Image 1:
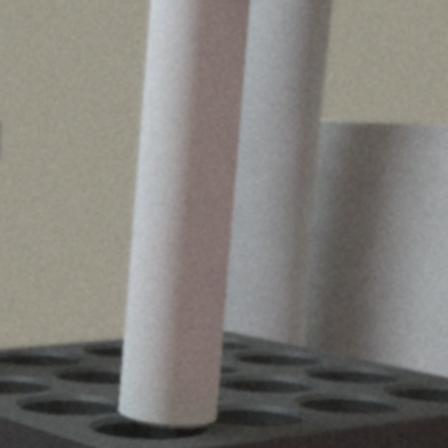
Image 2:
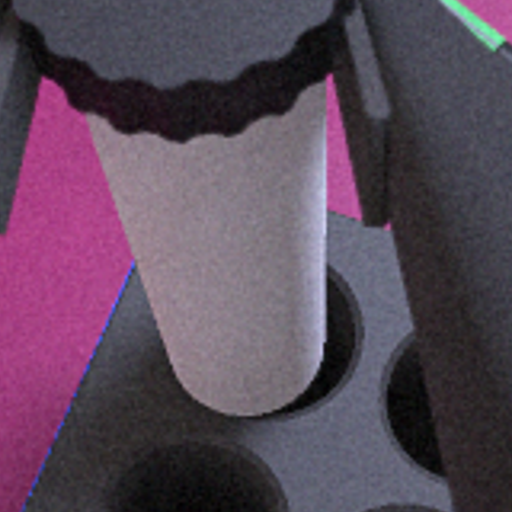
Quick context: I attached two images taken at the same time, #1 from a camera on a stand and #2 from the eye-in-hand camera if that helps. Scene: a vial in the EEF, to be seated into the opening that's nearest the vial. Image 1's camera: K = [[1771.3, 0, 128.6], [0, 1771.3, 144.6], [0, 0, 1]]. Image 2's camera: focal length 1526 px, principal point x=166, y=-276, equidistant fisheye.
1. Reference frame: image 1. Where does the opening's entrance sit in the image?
x=147, y=427
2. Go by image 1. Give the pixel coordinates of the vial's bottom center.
x=167, y=417
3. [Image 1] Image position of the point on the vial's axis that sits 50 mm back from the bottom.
x=184, y=202
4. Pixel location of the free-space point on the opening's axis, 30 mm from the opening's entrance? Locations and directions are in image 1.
x=151, y=297
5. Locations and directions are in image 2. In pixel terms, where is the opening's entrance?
x=270, y=332
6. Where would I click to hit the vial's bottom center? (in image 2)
x=246, y=343
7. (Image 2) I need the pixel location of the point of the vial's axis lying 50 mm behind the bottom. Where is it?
x=228, y=233
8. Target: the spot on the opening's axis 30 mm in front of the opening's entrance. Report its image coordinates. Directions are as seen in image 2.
x=277, y=270
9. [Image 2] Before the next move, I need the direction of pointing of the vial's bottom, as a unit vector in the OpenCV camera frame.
[0.09, 0.62, 0.78]
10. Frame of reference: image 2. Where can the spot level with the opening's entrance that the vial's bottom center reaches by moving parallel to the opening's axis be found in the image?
x=246, y=347
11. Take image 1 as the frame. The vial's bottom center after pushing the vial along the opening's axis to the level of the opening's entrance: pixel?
x=166, y=427
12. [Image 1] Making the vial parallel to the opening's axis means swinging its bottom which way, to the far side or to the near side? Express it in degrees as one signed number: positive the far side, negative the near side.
-1
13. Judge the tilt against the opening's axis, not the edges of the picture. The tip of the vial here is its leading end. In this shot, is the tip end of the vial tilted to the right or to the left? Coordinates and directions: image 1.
It's tilted to the left.
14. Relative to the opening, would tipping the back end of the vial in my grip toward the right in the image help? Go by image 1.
No
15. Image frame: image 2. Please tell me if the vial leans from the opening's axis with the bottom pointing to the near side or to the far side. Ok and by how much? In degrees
far side, 1°
